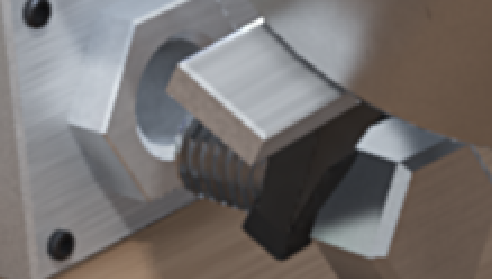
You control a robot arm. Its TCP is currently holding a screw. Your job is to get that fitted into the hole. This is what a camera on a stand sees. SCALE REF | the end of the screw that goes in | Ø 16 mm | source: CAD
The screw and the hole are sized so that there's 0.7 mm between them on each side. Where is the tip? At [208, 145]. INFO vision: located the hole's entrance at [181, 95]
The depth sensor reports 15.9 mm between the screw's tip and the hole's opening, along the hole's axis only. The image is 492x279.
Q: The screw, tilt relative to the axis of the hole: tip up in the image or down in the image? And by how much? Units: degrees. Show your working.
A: Tip at [208, 145]
30 mm back along its center line: [353, 195]
If it were straight, that would be at [360, 191]
The difference has a component of 5.5 px down in the image
At about 6.69 px/mm, that's 5.5 / 6.69 = 0.8 mm
Its tail end leans asin(0.8 / 30) = 2° that way, so its tip points up in the image
=> 2° up

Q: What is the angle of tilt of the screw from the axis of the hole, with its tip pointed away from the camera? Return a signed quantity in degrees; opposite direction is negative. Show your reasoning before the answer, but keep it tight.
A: Tip at [208, 145]
30 mm back along its center line: [353, 195]
If it were straight, that would be at [360, 191]
The difference has a component of 5.8 px towards the camera
At about 4.02 px/mm, that's 5.8 / 4.02 = 1.4 mm
Its tail end leans asin(1.4 / 30) = 3° that way, so its tip points away from the camera
=> 3

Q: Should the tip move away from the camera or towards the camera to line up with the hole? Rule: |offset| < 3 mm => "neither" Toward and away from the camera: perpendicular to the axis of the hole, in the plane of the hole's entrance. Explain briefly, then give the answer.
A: Tip at [208, 145], hole at [181, 95]
Gap along the axis ≈ 15.9 mm
Pushed straight in, it lands at [130, 121]
Its miss has a component of 41.2 px towards the camera
Scale that way ≈ 4.17 px/mm
Offset = 41.2 / 4.17 = 9.9 mm
=> away
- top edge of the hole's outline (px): [196, 42]
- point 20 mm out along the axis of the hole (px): [278, 124]
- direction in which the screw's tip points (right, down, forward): [-0.82, -0.28, 0.50]
